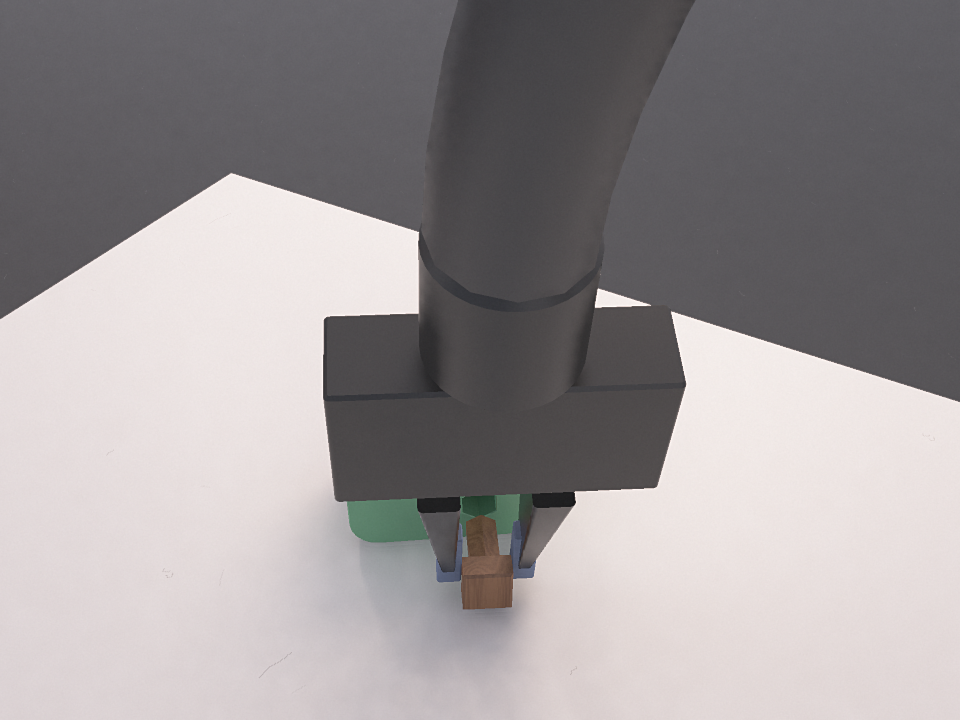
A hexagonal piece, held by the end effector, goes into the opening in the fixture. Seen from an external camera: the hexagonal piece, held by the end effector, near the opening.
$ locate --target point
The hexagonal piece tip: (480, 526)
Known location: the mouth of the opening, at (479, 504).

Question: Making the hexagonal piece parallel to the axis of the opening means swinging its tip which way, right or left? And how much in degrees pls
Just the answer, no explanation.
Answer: 0°
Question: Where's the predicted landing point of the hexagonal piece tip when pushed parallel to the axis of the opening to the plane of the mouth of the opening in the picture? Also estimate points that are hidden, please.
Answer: (479, 515)
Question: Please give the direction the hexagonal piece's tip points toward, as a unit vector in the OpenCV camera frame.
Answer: [-0.07, -0.60, 0.80]
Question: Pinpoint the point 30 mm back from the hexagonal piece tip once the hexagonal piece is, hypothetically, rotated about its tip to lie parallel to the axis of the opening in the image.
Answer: (487, 584)
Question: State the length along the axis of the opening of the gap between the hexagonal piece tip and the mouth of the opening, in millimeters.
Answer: 6.3 mm
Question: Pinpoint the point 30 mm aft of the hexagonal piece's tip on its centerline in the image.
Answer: (487, 584)
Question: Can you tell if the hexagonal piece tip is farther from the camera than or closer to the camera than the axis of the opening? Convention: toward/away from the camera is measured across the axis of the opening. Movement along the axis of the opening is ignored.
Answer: farther
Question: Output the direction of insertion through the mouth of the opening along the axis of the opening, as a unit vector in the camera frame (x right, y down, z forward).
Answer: [-0.07, -0.60, 0.80]
